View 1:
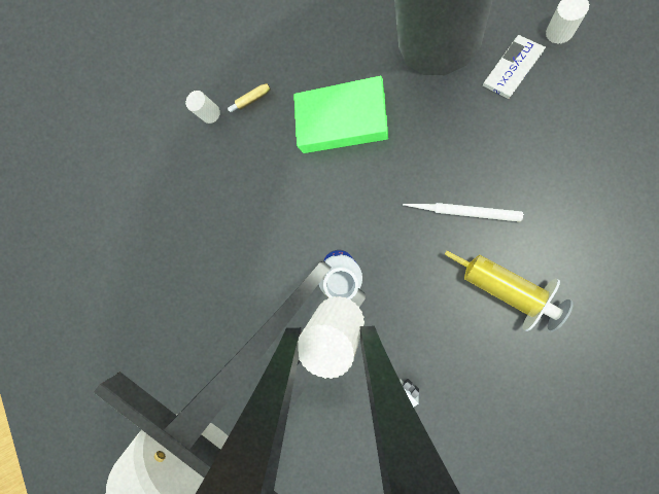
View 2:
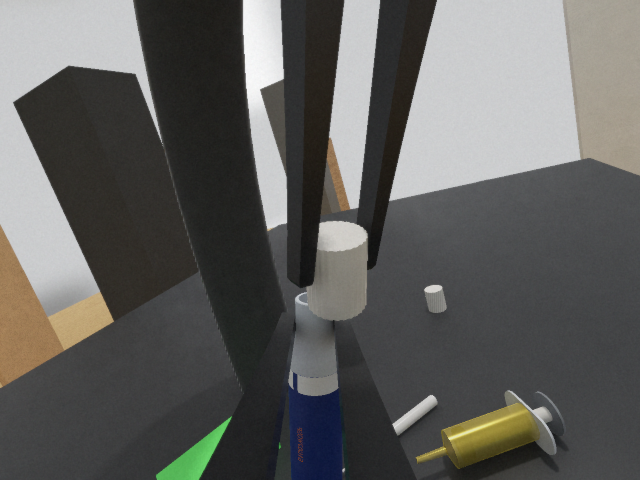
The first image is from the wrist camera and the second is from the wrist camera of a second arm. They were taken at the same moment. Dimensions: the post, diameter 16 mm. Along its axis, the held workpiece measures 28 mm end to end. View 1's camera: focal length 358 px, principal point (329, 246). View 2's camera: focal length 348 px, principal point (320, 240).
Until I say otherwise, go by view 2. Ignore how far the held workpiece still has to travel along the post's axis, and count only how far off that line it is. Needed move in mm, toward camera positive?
-12 mm
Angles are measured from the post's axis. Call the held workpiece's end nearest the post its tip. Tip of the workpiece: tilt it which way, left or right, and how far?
2° to the left
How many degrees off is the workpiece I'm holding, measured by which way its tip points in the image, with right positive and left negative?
2°
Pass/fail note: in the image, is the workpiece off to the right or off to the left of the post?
Off to the right
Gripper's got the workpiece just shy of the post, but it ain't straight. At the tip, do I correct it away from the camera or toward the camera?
Toward
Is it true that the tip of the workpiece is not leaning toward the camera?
Yes
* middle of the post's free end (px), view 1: (340, 285)
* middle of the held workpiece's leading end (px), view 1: (339, 319)
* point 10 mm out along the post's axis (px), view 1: (341, 288)
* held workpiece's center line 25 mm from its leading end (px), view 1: (326, 347)
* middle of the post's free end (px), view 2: (314, 297)
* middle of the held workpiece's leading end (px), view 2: (337, 300)
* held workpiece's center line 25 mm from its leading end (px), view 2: (335, 243)
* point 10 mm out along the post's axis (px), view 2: (314, 274)
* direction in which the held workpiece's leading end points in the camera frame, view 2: [0.05, 0.88, 0.47]
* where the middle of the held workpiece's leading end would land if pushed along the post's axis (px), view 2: (337, 309)
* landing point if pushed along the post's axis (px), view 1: (339, 318)
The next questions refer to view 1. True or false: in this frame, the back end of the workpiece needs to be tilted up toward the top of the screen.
True
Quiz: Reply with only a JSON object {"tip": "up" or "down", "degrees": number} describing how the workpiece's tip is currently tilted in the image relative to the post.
{"tip": "up", "degrees": 12}
